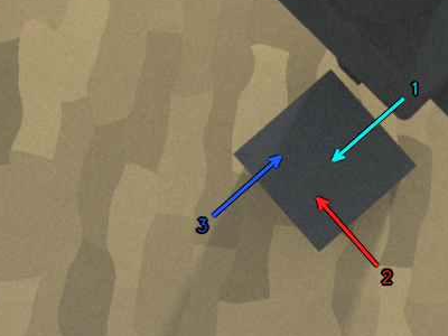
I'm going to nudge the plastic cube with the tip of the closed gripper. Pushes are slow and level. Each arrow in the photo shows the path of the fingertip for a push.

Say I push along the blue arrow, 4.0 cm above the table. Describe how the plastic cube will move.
It slides, and turns clockwise by about 15° (seen from above).
